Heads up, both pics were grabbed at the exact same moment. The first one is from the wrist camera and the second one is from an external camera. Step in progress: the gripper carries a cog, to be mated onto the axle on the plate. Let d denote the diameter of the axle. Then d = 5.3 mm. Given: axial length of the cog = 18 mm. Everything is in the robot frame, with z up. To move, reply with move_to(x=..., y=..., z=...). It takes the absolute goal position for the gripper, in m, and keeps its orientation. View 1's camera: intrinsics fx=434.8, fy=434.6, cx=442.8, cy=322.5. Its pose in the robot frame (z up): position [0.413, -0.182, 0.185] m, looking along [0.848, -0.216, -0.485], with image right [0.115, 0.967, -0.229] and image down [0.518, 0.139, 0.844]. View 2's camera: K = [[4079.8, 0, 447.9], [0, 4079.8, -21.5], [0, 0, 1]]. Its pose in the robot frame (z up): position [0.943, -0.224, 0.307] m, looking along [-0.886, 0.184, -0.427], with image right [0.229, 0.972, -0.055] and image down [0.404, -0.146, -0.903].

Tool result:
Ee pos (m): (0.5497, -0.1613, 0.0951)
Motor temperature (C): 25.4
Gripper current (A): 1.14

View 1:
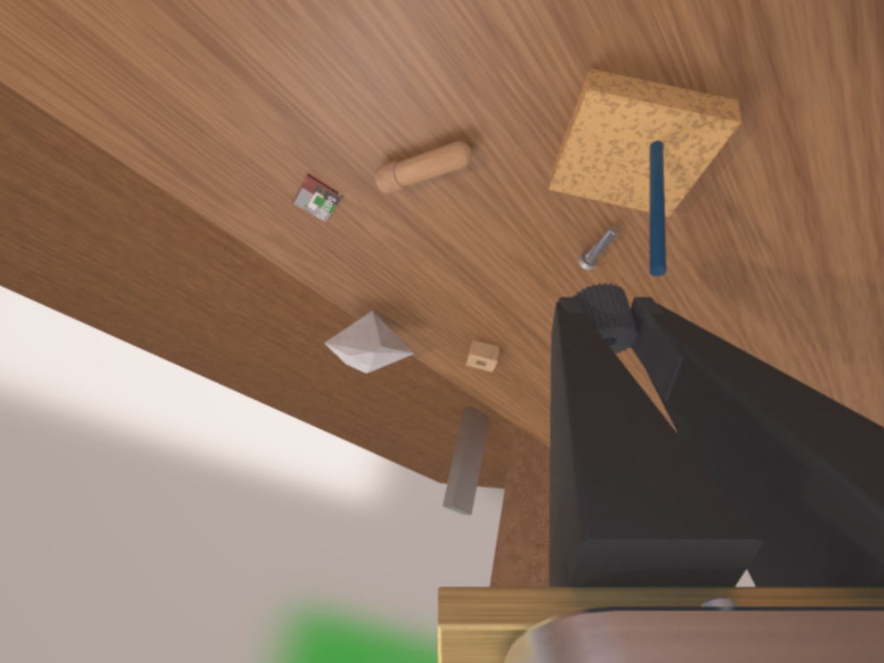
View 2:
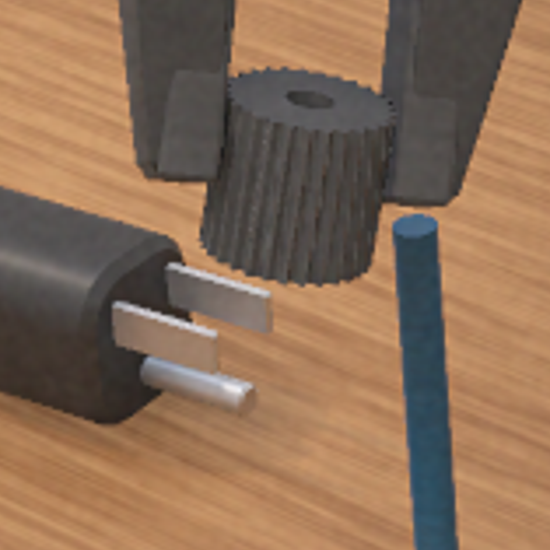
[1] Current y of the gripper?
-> -0.1613
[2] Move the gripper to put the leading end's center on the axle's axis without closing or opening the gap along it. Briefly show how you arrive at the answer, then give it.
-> Now at (0.5497, -0.1613, 0.0951)
Move by (-0.0121, 0.0171, 0.0000)
x: 0.5497 - 0.0121 = 0.5376
y: -0.1613 + 0.0171 = -0.1442
z: 0.0951 + 0.0000 = 0.0951
Answer: move_to(x=0.5376, y=-0.1442, z=0.0951)
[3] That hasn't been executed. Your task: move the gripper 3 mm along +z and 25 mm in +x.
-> move_to(x=0.5747, y=-0.1613, z=0.0981)
